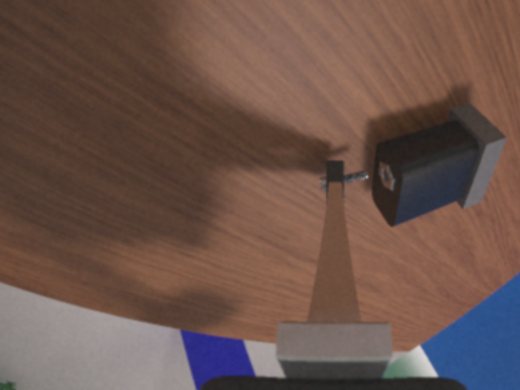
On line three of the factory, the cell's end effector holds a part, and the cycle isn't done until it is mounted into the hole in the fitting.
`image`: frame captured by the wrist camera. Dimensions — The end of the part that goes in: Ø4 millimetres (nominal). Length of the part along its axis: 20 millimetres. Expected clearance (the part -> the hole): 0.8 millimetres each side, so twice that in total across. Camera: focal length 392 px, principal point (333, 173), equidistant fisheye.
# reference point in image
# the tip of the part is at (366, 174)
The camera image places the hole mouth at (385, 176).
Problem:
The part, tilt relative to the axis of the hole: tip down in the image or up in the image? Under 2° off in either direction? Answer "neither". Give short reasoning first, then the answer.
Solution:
Tip at (366, 174)
10 mm back along its center line: (343, 179)
If it were straight, that would be at (344, 181)
The difference has a component of 1.8 px up in the image
At about 2.39 px/mm, that's 1.8 / 2.39 = 0.8 mm
Its back end leans asin(0.8 / 10) = 5° that way, so its tip points down in the image
So: Down
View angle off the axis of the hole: 67°
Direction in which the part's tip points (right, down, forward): [0.96, -0.23, 0.17]

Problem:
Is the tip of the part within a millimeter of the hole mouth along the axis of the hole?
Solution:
No
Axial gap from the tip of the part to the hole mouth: 8.8 mm
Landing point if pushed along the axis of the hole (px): (384, 168)
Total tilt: 8°
